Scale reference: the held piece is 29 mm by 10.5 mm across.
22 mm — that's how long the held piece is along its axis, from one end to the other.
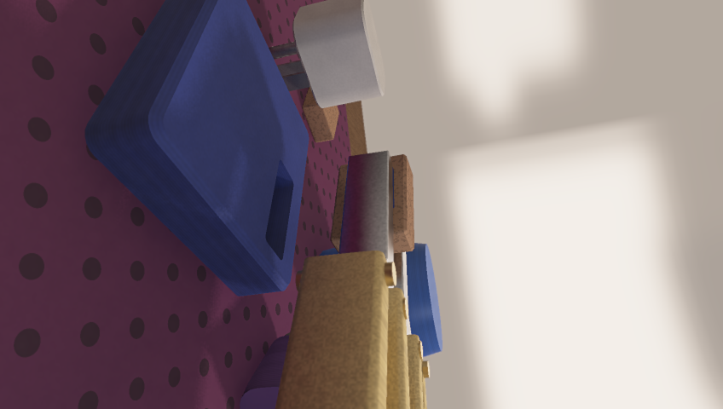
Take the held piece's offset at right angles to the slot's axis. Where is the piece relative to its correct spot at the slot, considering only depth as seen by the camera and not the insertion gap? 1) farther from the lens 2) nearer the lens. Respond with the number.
1
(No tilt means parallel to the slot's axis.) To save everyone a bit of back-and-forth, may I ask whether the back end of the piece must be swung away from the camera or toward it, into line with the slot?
Away
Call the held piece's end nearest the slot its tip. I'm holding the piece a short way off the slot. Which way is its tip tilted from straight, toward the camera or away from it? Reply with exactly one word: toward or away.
away
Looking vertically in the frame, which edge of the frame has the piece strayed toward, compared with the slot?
The bottom edge
